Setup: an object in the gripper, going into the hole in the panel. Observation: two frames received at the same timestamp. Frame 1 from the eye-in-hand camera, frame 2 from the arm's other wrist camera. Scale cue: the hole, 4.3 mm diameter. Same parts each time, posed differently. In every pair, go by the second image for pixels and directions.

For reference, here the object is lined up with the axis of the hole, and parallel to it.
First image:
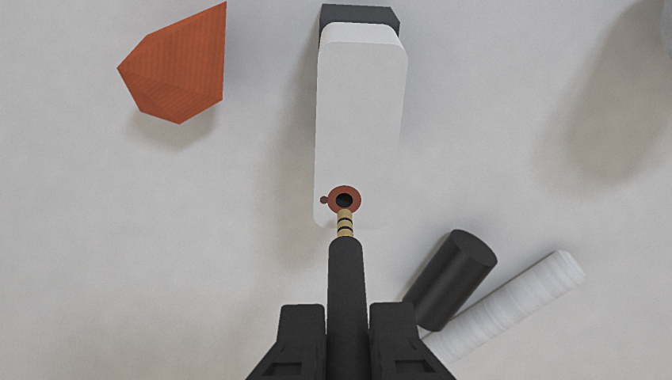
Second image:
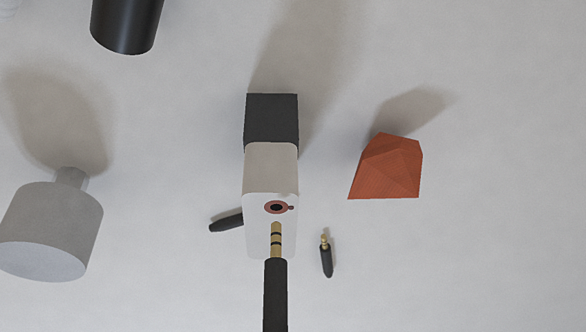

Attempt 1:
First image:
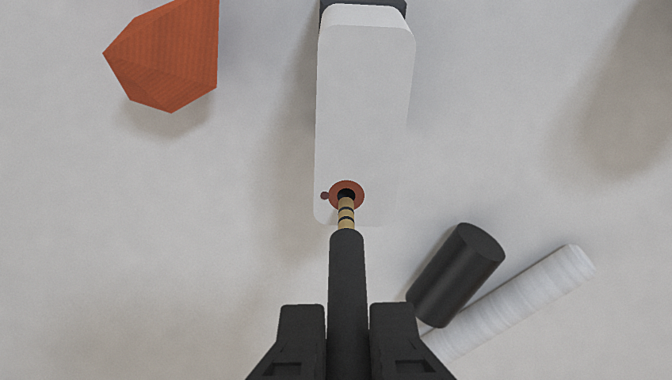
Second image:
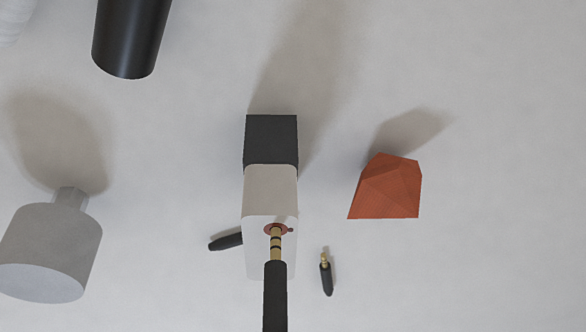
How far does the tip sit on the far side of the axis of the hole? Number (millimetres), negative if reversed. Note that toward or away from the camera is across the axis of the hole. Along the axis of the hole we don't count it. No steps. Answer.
-1.3

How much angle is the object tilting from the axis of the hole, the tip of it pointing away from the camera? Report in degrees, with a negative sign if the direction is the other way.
3

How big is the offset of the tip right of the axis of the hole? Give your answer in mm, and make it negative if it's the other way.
0.0
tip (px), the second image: x=275, y=228
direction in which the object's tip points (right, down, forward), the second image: [-0.02, -0.71, 0.70]
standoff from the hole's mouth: 0.5 mm

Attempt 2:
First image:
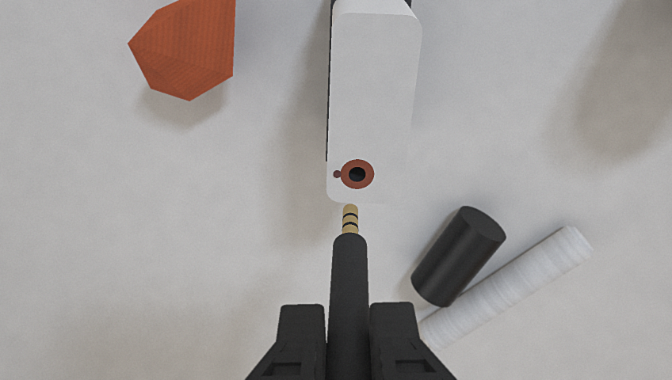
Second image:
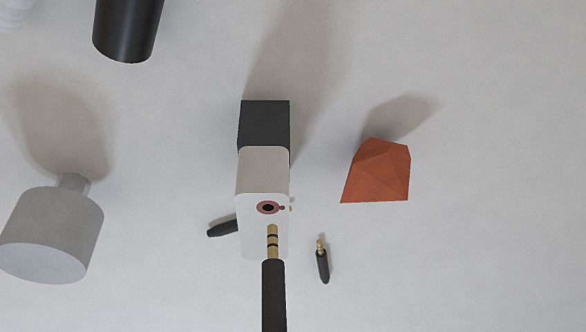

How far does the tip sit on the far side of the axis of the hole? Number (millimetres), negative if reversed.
-3.7

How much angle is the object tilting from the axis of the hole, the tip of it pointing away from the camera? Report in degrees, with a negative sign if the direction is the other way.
0

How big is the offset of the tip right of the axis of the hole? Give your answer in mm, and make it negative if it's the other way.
1.6
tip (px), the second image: x=272, y=225
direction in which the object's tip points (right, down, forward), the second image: [-0.05, -0.75, 0.66]
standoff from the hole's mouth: 10.0 mm

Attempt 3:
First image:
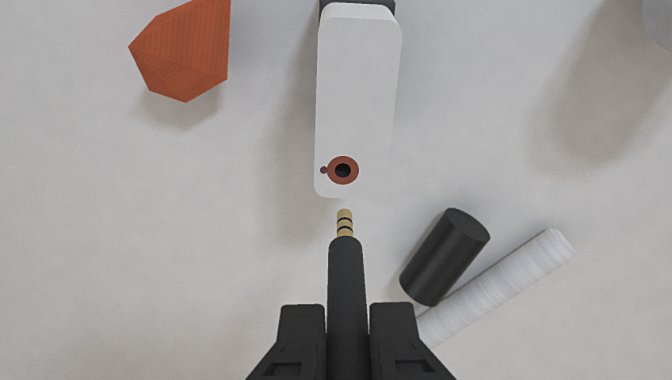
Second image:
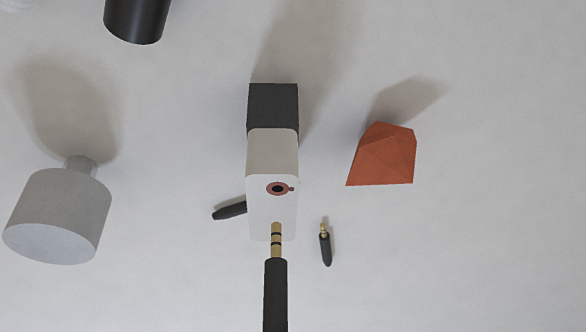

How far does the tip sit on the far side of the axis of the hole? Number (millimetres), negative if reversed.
-3.0

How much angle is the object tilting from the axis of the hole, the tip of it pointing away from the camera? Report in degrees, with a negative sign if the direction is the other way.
0

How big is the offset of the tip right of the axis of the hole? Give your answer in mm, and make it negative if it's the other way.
-0.3
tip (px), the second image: x=276, y=223
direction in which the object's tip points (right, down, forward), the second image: [-0.02, -0.77, 0.64]
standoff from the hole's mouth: 16.4 mm
